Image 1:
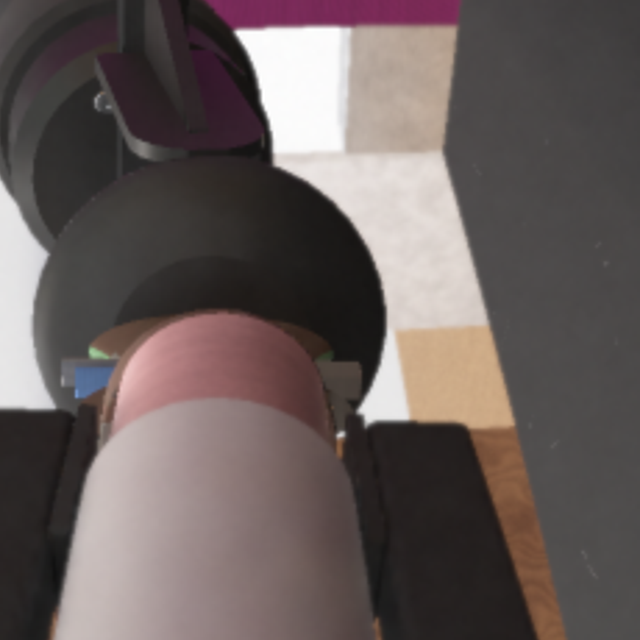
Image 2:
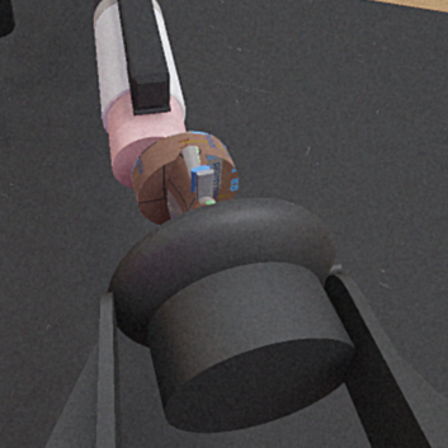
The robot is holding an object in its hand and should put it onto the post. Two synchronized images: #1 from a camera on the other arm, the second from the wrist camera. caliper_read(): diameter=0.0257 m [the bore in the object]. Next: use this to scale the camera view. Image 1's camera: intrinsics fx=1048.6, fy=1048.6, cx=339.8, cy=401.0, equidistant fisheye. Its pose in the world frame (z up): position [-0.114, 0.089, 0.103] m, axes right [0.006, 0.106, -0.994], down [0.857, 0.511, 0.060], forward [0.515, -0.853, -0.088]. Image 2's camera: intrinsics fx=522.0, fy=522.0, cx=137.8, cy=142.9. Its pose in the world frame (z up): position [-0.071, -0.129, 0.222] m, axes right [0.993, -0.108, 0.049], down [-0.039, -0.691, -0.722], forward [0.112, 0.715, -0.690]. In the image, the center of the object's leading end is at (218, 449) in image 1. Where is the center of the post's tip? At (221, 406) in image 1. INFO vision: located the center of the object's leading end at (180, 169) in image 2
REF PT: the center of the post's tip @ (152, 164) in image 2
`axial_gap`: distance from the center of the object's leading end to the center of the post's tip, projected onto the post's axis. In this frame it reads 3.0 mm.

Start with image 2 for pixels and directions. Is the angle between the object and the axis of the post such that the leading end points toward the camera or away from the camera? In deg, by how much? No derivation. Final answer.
2° away

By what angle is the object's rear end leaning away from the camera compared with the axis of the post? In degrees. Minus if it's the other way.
-2

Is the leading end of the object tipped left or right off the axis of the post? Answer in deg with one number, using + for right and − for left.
-6
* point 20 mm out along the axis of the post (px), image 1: (224, 330)
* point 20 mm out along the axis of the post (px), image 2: (161, 217)
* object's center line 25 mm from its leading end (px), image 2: (203, 233)
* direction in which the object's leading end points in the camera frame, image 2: [-0.20, -0.66, 0.73]
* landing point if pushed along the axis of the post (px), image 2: (178, 161)
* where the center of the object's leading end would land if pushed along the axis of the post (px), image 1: (218, 462)

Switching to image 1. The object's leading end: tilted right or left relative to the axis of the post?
right
